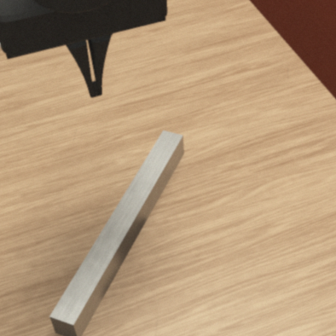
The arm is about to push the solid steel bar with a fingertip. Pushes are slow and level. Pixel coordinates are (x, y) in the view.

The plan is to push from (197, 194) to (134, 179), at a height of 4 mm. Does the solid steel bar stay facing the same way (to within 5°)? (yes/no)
no
